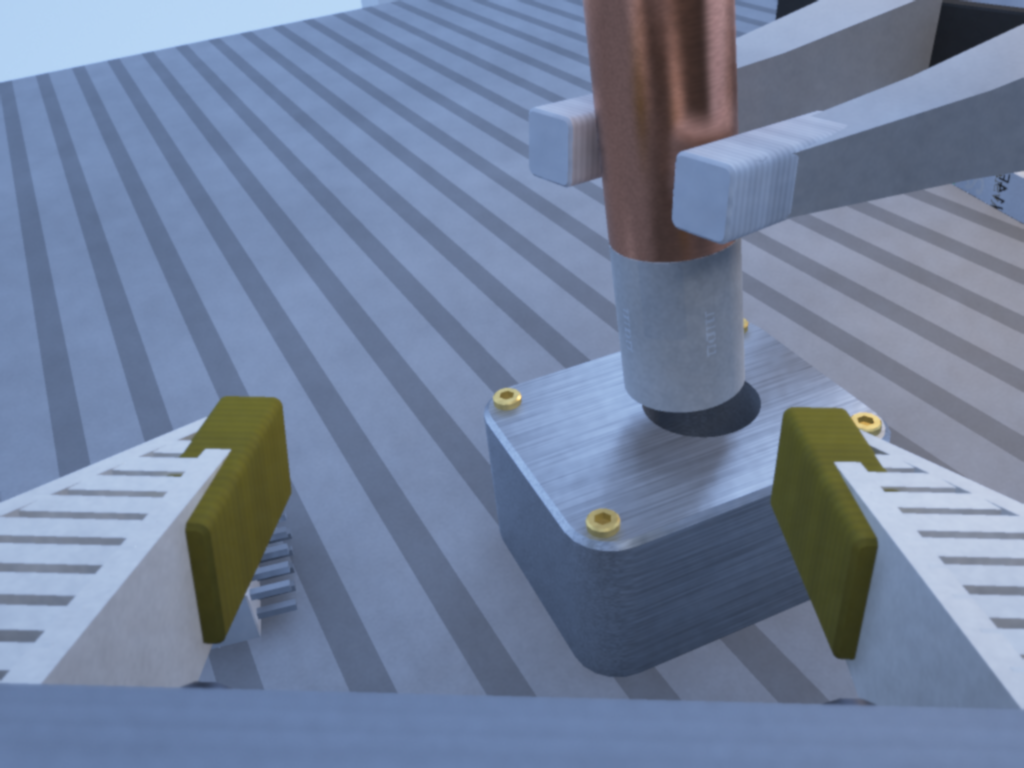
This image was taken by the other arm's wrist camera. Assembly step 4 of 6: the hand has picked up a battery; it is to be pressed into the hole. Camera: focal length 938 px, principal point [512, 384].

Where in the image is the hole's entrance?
[700, 401]
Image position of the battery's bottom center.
[683, 379]
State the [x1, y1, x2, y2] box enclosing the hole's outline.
[642, 369, 761, 437]
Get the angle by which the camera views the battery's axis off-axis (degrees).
57
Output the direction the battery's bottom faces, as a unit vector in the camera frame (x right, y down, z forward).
[0.15, 0.83, 0.53]
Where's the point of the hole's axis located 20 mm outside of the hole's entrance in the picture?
[702, 306]
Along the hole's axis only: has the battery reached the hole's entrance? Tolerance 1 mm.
No
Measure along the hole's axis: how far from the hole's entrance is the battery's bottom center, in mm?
7.2 mm
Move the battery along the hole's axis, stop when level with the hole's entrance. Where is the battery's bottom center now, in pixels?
[683, 412]
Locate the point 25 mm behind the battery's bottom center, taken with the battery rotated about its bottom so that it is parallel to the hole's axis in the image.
[685, 251]
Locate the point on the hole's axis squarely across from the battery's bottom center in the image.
[701, 368]
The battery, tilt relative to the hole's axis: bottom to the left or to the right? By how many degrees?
4° right
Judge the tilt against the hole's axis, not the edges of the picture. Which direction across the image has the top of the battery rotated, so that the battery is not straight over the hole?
Left
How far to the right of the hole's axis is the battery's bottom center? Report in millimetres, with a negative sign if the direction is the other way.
-3.0
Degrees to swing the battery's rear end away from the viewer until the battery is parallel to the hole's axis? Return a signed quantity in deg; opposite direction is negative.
-1
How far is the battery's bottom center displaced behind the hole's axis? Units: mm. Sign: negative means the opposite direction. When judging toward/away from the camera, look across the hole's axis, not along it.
-3.6
